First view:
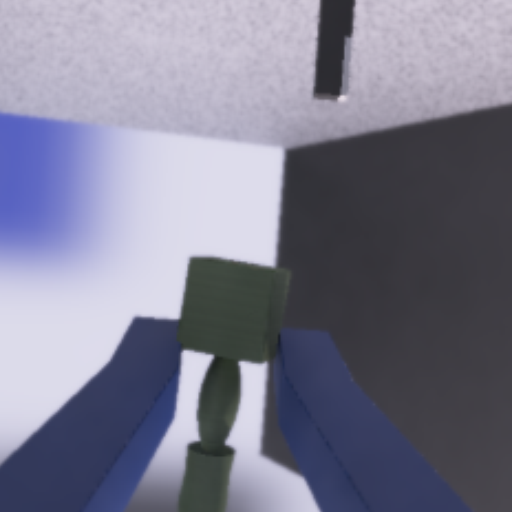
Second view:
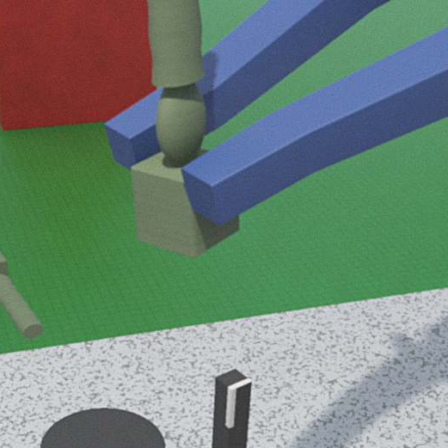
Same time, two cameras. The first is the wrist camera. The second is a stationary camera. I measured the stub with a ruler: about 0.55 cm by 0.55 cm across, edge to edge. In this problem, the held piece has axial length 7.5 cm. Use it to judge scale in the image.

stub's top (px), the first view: [329, 97]
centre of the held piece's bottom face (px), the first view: [241, 262]
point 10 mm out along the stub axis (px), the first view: [325, 154]
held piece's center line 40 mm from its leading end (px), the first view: [205, 486]
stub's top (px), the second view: [233, 378]
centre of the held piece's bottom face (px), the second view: [188, 235]
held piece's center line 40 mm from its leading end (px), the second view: [176, 42]
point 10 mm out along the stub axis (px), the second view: [236, 339]
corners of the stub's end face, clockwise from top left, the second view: [215, 376], [235, 368], [252, 381], [231, 389]
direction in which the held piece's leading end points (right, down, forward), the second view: [0.07, 0.89, 0.45]
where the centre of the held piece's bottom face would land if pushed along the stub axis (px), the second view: [184, 355]
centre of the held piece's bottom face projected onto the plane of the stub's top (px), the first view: [255, 94]

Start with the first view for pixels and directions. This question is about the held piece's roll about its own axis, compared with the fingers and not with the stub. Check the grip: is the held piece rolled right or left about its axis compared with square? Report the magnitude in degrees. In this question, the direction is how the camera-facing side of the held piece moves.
left, 14.4°

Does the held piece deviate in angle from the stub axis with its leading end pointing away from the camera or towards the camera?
towards

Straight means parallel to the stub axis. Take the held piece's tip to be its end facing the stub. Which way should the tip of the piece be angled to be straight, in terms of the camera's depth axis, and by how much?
Away from the camera, 2.6°

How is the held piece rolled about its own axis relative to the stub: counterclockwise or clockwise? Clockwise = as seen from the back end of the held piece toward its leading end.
counterclockwise

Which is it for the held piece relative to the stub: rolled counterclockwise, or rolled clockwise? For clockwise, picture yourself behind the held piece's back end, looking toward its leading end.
counterclockwise

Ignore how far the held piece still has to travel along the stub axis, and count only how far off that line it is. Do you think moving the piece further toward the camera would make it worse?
No

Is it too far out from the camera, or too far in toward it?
Too far out from the camera, 3 mm.

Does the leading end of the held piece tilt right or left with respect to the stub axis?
right

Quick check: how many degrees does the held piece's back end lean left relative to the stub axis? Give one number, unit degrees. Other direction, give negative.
4.7
